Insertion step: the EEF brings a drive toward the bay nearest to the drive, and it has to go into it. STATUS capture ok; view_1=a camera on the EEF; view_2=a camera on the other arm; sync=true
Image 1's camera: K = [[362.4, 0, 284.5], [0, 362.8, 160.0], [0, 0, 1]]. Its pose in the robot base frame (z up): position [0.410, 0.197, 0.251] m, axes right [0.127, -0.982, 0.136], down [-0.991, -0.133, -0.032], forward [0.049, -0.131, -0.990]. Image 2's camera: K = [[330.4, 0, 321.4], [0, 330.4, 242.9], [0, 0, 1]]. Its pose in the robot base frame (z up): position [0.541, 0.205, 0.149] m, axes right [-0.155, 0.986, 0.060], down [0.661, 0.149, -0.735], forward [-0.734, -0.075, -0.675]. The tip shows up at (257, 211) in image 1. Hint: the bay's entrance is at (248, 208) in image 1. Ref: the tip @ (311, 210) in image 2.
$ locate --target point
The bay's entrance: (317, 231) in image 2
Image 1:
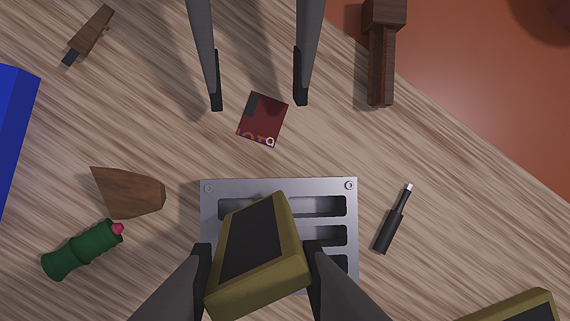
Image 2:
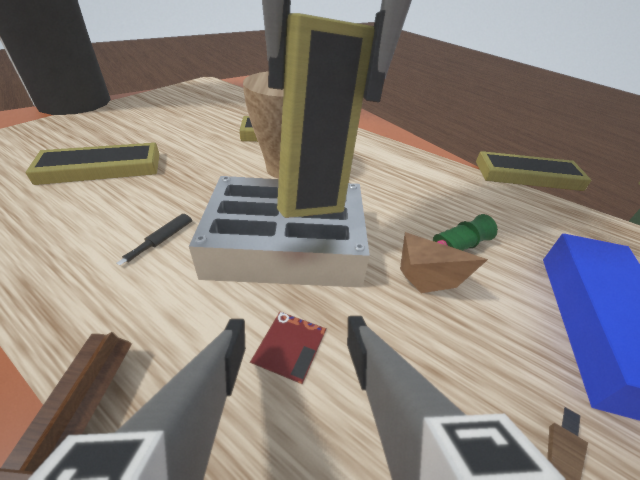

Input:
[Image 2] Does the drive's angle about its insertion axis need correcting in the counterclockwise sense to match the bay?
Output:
No.
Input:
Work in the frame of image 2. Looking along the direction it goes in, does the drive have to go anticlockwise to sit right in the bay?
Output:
No
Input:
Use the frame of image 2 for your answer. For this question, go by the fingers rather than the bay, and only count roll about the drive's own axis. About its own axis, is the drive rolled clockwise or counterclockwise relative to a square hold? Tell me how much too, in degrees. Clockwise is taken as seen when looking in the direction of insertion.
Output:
Counterclockwise, 25.1°
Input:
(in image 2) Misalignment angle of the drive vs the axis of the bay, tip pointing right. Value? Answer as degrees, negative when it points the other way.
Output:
-3.3
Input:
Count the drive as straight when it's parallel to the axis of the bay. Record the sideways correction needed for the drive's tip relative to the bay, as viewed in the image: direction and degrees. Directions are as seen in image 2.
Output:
Right, 3.3°
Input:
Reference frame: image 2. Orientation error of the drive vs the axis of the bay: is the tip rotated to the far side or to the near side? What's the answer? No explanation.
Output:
Near side
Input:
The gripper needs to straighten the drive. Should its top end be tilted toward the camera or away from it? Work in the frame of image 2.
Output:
toward
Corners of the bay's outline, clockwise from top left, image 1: (217, 198), (279, 196), (279, 218), (217, 220)
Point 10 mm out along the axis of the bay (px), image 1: (249, 210)
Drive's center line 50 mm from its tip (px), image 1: (257, 244)
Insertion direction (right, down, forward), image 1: [-0.14, 0.03, 0.99]
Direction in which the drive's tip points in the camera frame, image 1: [-0.08, -0.16, 0.98]
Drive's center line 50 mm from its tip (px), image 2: (321, 121)
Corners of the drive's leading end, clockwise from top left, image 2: (278, 209), (334, 204), (342, 212), (284, 218)
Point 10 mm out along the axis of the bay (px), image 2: (318, 218)
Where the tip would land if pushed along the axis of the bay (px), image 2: (310, 230)
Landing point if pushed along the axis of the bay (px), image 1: (255, 209)
